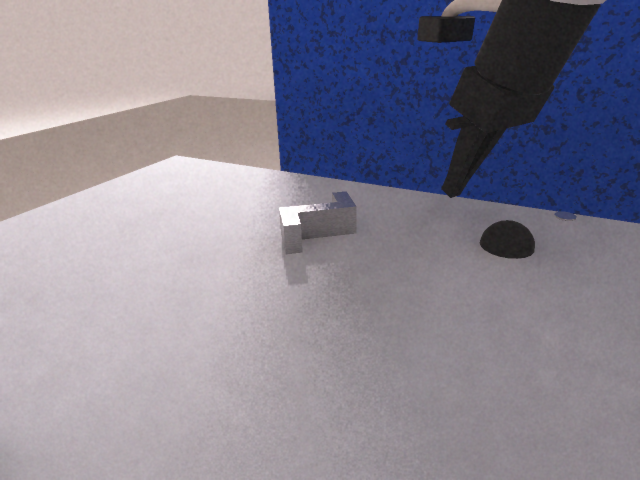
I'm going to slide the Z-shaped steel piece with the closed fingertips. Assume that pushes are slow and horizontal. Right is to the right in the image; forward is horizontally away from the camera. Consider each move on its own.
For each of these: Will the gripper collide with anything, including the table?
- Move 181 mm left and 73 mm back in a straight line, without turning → Yes
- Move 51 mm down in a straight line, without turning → Yes
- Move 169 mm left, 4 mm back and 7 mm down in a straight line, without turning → Yes
